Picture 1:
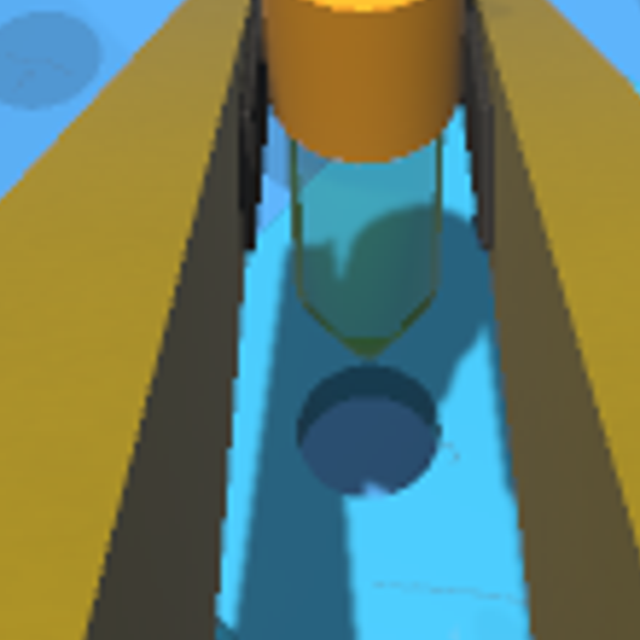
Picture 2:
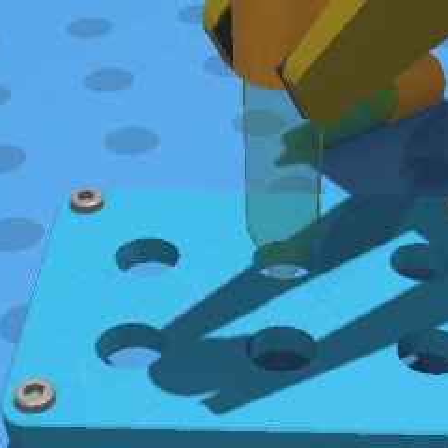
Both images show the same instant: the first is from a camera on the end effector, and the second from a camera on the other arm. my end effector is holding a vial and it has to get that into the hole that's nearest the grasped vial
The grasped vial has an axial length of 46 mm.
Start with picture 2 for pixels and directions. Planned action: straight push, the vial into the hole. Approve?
Yes. It's lined up and straight, so push it straight in.
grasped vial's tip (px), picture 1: (367, 343)
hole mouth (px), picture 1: (369, 429)
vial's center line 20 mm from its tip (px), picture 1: (365, 186)
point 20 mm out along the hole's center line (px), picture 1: (366, 290)
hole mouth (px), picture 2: (281, 348)
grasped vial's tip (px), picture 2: (282, 279)
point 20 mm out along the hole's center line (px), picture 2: (282, 237)
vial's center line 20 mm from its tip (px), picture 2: (283, 152)
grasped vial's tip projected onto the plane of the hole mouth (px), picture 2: (281, 347)
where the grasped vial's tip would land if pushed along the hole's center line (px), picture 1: (369, 430)

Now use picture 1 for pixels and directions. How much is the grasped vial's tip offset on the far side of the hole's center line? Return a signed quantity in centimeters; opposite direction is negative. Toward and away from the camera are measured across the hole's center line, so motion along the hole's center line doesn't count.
0.0
